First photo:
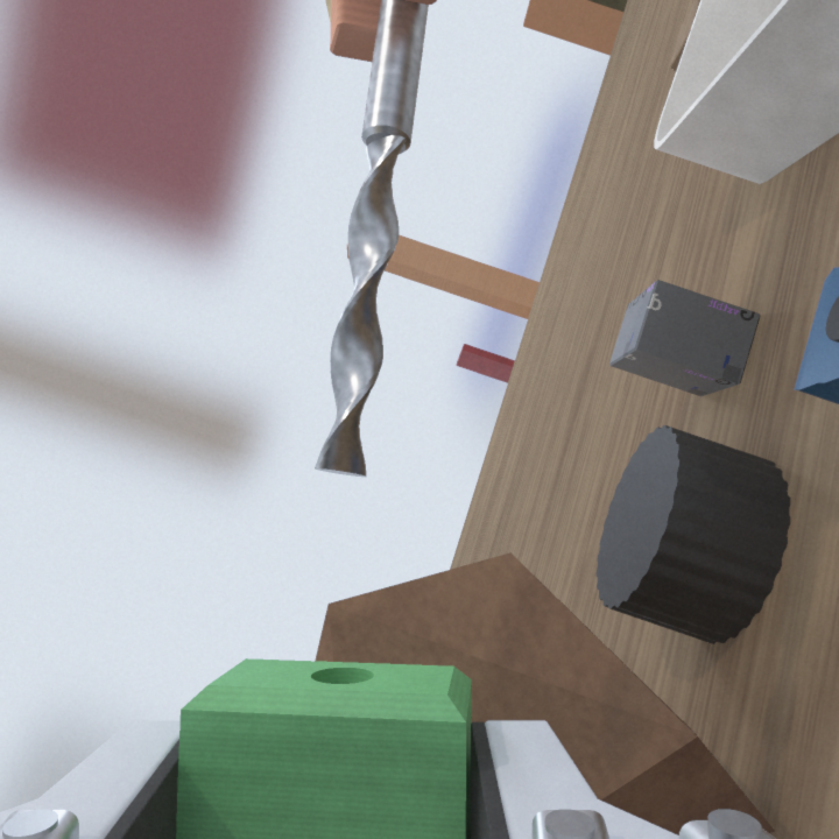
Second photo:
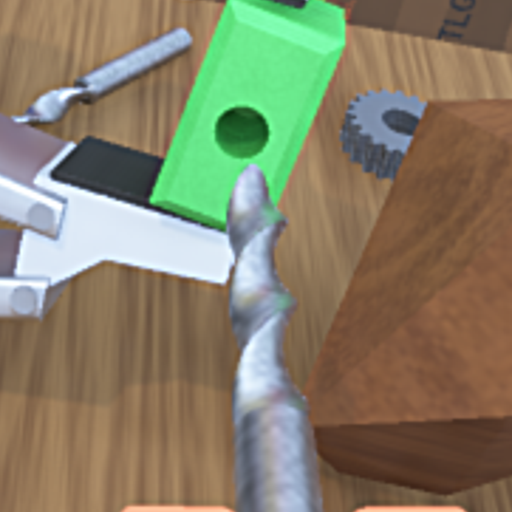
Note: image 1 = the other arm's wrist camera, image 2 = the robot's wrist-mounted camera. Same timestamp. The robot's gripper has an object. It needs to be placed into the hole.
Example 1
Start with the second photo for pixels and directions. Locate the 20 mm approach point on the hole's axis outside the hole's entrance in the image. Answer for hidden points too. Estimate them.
(231, 175)
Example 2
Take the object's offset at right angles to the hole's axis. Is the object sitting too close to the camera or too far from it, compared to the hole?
Too close
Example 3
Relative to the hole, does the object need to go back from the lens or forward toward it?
Back from the lens, 1 mm.
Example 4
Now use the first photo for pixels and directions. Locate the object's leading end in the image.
(340, 472)
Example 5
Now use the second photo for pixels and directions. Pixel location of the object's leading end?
(255, 190)
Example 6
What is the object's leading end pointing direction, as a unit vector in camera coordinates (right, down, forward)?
[-0.08, -0.49, 0.87]
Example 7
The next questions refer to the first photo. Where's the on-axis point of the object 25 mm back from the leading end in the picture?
(364, 301)
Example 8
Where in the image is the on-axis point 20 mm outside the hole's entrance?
(345, 519)
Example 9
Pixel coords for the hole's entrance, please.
(342, 675)
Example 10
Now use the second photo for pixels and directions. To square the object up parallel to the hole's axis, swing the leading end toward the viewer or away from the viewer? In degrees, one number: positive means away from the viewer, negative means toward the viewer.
+6
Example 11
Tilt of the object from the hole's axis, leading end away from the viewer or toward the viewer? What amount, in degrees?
6° toward
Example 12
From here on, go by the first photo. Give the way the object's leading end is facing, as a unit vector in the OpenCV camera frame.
[-0.11, 0.97, -0.20]
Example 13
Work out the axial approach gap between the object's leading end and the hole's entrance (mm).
26
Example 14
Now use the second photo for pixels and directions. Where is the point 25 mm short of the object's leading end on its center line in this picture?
(262, 292)
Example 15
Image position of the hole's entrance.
(241, 132)
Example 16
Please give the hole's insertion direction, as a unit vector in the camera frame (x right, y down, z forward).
[0.00, -0.37, 0.93]
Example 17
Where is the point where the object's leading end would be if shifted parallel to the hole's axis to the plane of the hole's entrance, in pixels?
(265, 131)
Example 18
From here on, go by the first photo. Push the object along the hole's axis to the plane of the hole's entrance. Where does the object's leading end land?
(337, 668)
